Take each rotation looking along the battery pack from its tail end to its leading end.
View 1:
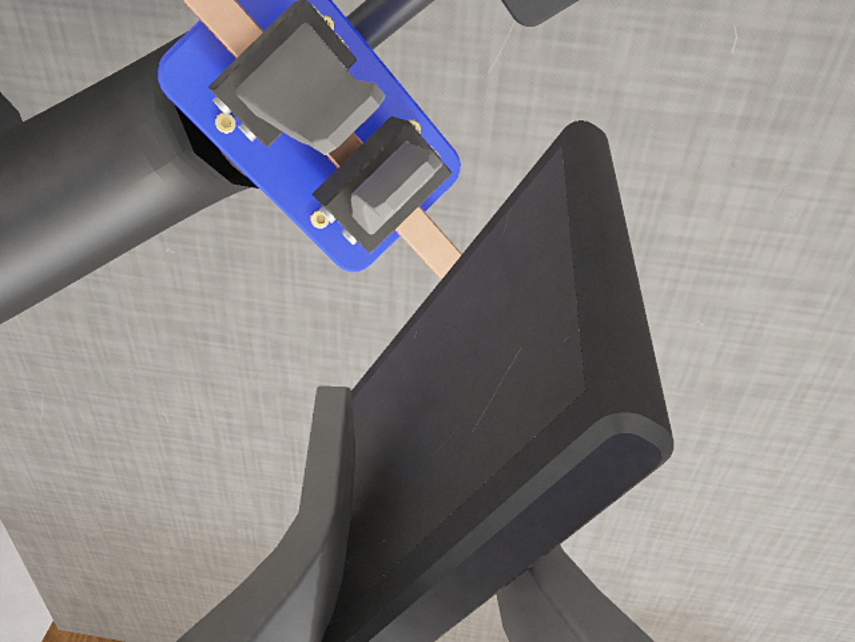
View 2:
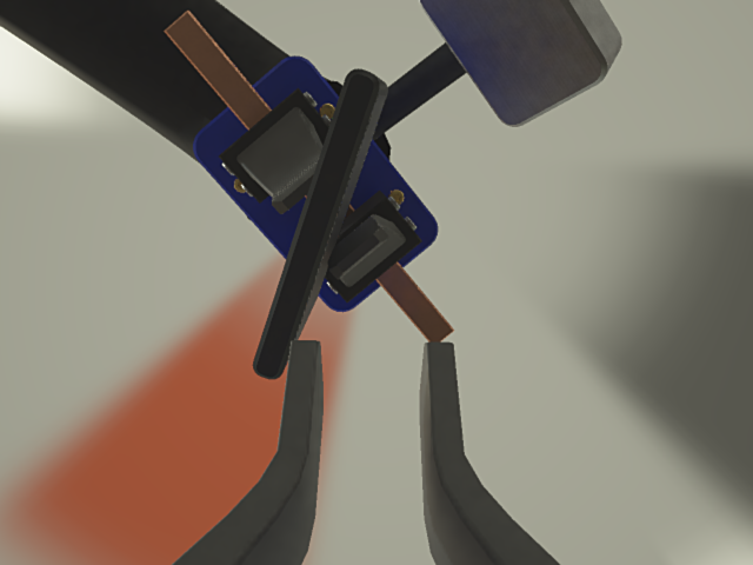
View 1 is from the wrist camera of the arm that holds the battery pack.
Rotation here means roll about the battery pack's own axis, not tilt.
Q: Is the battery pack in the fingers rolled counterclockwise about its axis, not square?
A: No
